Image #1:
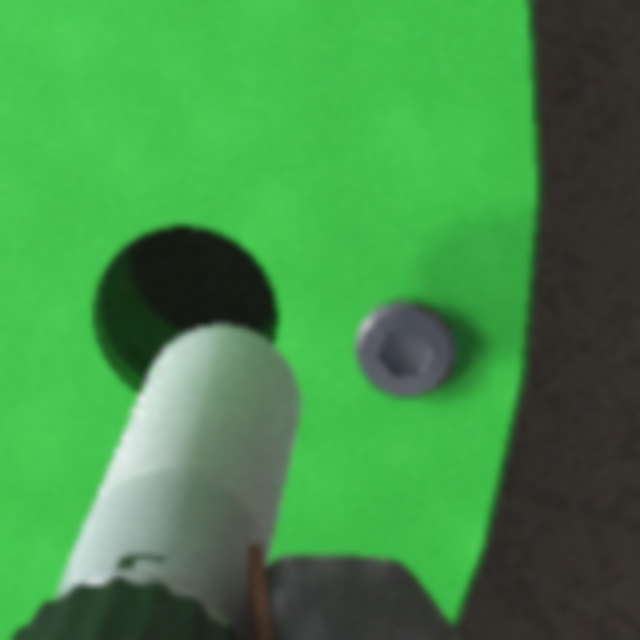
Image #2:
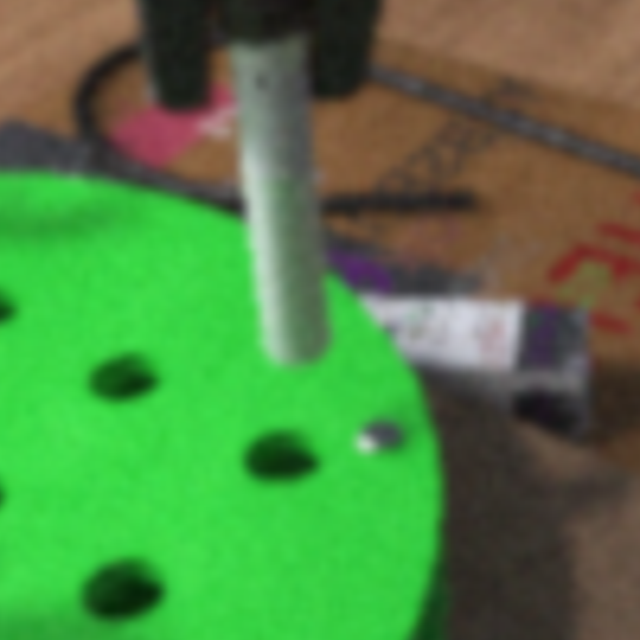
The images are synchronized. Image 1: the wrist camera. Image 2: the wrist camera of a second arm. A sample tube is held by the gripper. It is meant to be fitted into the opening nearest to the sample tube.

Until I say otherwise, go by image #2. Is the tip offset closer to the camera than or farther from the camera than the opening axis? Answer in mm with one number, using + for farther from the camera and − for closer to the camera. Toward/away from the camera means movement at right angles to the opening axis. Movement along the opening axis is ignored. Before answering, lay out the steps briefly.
Image #2: tip at (300, 348), opening at (283, 455)
Image #1: tip at (224, 398), opening at (185, 316)
Let g be the gap along the axis, d the offset away from image #2's camera, and s the offset to the right in image #2
s ≈ 4.2 mm
In image #2 it looks 14.2 mm out along the axis: 0.76 g + 0.65 d - 0.01 s = 14.2
In image #1 it looks 3.4 mm out along the axis: 0.26 g - 0.93 d - 0.26 s = 3.4
Solving: g = 18.5 mm, d = 0.3 mm
Answer: 0.3
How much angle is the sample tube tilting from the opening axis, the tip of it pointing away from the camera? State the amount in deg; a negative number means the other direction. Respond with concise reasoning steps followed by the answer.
Tip at (300, 348)
50 mm back along its center line: (263, 22)
If it were straight, that would be at (261, 23)
The difference has a component of 0.2 px farther from the camera
At about 3.83 px/mm, that's 0.2 / 3.83 = 0.1 mm
Its back end leans asin(0.1 / 50) = 0° that way
Answer: 0
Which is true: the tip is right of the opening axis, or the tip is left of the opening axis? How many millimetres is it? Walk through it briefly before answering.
Tip at (300, 348), opening at (283, 455)
Gap along the axis ≈ 18.5 mm
Pushed straight in, it lands at (312, 450)
Its miss has a component of 29.6 px right
Scale that way ≈ 7.03 px/mm
Offset = 29.6 / 7.03 = 4.2 mm
Answer: 4.2 mm right
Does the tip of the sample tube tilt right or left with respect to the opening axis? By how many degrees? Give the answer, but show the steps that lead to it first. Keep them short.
Tip at (300, 348)
50 mm back along its center line: (263, 22)
If it were straight, that would be at (261, 23)
The difference has a component of 2.3 px right
At about 8.26 px/mm, that's 2.3 / 8.26 = 0.3 mm
Its back end leans asin(0.3 / 50) = 0° that way
Answer: 0 deg
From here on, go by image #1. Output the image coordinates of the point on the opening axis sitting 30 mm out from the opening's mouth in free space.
(129, 446)
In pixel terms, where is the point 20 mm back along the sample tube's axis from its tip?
(192, 499)
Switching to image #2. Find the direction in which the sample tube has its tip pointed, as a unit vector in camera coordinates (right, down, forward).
[0.06, 0.81, 0.58]
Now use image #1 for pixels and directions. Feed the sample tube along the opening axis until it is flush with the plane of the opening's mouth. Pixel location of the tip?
(250, 322)
